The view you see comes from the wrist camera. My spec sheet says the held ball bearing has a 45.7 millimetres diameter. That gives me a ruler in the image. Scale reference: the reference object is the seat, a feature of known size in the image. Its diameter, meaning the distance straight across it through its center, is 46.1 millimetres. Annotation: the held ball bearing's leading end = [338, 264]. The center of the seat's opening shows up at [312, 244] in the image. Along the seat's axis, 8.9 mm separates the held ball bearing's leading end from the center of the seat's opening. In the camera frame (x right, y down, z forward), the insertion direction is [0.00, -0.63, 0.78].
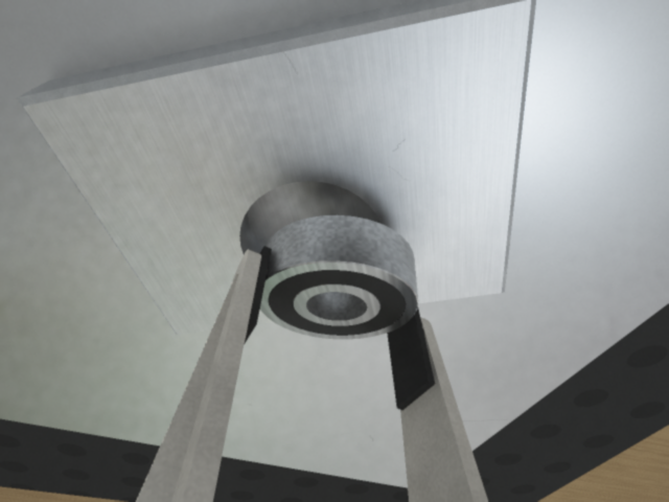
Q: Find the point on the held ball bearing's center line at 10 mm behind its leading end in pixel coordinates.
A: [337, 293]
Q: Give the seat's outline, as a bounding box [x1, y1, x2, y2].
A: [239, 181, 383, 295]
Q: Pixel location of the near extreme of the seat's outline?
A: [312, 181]
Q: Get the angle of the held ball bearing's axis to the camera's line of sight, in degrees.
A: 56 degrees
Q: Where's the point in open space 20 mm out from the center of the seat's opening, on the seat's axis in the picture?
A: [308, 288]
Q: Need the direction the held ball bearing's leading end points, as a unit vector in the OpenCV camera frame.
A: [0.04, -0.81, 0.58]
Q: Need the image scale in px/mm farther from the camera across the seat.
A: 2.4
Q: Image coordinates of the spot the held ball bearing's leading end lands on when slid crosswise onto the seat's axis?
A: [310, 262]
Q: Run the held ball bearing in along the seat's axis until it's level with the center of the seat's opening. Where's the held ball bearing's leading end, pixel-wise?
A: [338, 246]
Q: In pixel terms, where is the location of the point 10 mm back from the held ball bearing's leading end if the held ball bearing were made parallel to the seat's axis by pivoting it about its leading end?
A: [338, 287]
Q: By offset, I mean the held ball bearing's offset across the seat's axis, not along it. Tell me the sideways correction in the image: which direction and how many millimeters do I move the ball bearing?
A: Left, 8.5 mm
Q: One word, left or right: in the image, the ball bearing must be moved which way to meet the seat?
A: left
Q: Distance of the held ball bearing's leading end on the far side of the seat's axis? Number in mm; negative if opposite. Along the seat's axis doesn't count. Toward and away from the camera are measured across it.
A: 0.3
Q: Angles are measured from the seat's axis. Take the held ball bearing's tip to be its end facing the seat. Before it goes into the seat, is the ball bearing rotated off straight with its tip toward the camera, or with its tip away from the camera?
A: It's rotated with its tip toward the camera.
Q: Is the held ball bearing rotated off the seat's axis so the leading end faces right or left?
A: right
